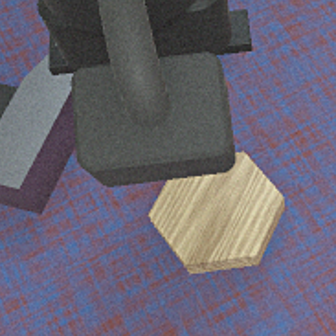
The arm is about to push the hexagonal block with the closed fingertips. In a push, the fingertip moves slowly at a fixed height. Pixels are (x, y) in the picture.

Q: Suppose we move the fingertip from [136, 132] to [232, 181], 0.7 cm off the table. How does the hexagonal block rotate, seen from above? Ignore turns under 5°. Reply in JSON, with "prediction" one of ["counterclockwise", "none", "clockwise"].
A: {"prediction": "clockwise"}
